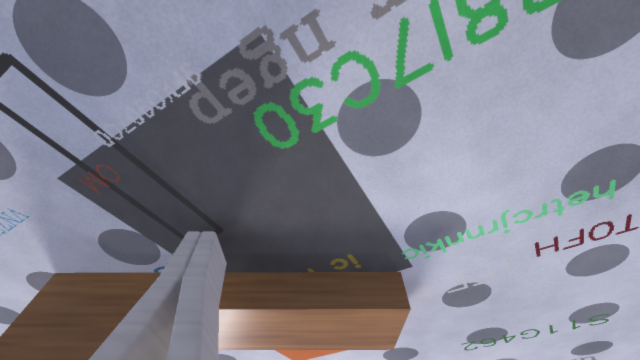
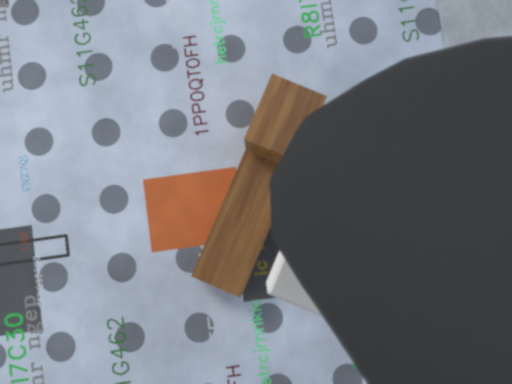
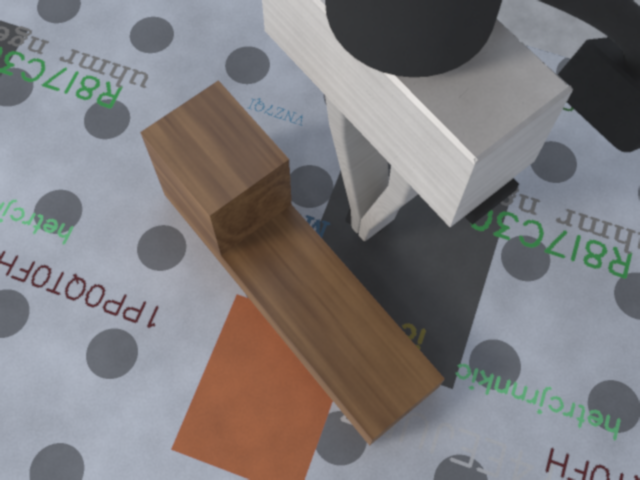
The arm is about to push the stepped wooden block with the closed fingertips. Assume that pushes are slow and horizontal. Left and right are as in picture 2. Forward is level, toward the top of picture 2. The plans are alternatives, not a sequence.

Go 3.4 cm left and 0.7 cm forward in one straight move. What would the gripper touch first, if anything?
The stepped wooden block

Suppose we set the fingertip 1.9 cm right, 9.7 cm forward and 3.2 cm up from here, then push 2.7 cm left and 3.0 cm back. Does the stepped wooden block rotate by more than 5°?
No.

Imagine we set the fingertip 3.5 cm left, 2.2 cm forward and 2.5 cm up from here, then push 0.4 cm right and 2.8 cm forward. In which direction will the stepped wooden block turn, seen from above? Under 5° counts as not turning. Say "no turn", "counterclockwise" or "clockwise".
no turn
